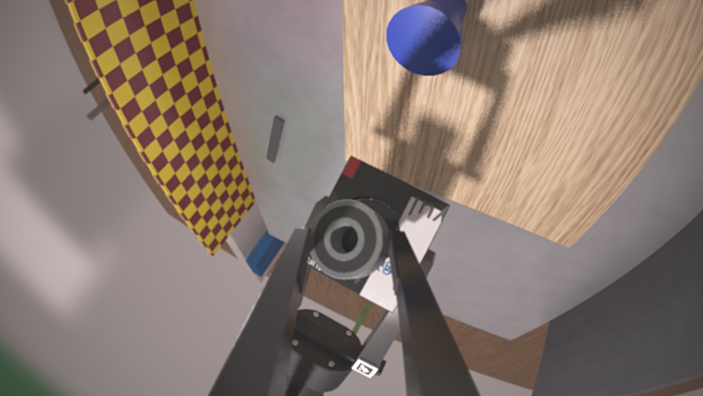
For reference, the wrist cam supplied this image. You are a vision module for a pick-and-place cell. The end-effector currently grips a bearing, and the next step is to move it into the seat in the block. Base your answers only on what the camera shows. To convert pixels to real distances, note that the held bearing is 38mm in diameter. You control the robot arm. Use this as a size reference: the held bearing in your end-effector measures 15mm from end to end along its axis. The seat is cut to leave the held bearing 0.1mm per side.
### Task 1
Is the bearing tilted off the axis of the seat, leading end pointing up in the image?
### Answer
No
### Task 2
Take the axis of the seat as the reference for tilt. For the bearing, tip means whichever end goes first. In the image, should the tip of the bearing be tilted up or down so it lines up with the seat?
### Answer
up
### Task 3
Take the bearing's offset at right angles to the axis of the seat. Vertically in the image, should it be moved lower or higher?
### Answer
Higher
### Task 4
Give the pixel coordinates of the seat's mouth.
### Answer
(364, 231)
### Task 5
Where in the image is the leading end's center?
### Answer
(354, 241)
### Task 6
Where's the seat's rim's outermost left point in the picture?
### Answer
(330, 231)
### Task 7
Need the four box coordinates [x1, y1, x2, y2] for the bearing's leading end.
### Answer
[321, 205, 389, 277]
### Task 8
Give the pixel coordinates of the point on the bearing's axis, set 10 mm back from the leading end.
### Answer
(347, 239)
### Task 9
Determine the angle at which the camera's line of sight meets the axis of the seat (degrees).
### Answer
7°
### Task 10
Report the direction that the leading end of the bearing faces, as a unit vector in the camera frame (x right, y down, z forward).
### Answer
[0.36, 0.22, 0.91]
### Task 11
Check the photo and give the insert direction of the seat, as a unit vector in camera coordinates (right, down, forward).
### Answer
[0.17, 0.12, 0.98]
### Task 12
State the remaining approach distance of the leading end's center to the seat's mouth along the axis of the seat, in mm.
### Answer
Hard to tell from nearly end-on: about 0 to 17 mm. A look from the side would settle it.
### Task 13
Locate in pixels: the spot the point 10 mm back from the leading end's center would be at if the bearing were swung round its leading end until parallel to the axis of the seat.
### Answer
(351, 242)
